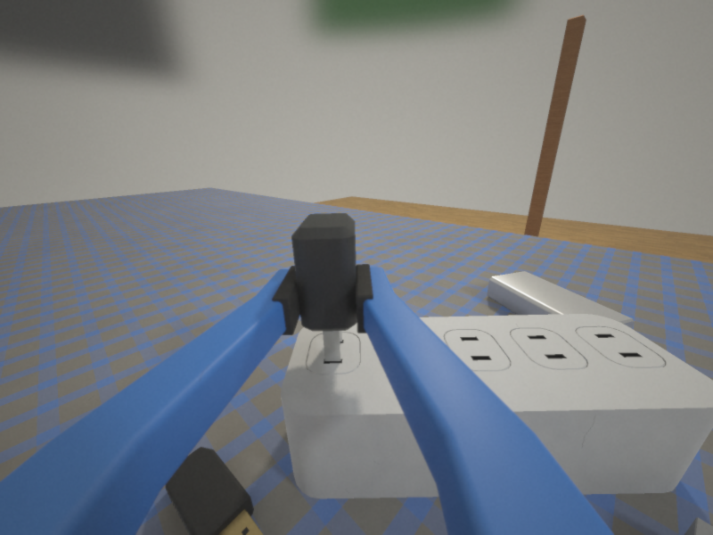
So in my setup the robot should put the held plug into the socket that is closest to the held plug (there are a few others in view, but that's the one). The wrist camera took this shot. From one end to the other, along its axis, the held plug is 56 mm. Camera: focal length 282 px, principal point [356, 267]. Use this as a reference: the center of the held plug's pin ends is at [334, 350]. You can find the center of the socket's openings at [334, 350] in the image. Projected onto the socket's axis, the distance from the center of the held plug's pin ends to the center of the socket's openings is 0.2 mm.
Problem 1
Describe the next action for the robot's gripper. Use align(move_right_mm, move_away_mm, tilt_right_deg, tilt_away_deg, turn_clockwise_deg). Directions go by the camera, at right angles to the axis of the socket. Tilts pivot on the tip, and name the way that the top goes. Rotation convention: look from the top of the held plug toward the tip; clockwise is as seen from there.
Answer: align(0.0, -0.2, 0, 0, 0)
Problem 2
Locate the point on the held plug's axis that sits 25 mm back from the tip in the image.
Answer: [330, 298]
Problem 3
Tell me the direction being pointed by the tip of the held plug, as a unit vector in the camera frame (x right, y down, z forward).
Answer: [0.03, 0.93, 0.37]
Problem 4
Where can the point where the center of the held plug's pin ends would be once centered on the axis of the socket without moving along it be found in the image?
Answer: [334, 350]
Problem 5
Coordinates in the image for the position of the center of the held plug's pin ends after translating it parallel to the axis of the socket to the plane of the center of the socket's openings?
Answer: [334, 350]
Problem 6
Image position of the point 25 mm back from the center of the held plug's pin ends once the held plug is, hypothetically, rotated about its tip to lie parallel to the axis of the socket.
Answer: [330, 298]
